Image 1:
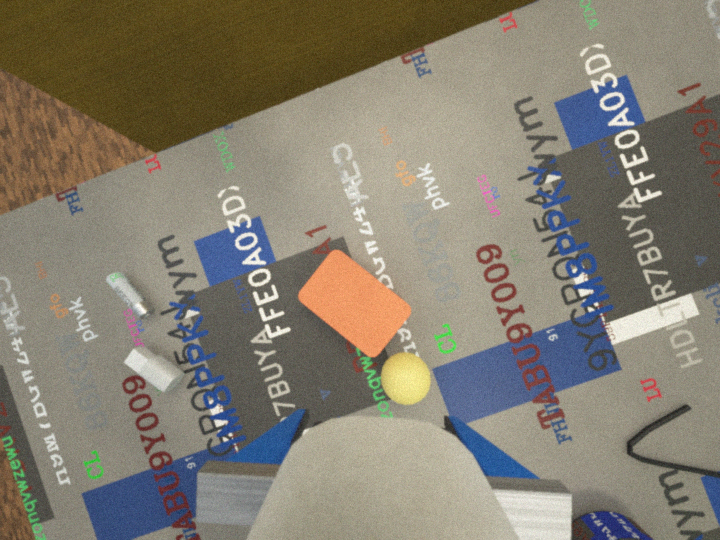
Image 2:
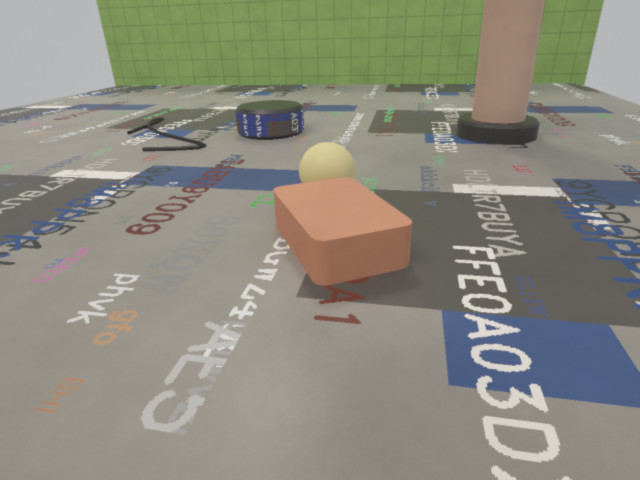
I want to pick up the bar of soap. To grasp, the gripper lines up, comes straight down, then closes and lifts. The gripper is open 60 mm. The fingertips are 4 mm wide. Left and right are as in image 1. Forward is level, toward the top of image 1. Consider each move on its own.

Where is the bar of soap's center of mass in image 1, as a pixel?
(355, 301)

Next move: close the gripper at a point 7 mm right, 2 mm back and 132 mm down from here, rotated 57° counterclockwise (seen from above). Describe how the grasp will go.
A finger hits the bar of soap on the way in.

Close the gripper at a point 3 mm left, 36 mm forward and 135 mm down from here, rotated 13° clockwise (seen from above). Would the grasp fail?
Yes.
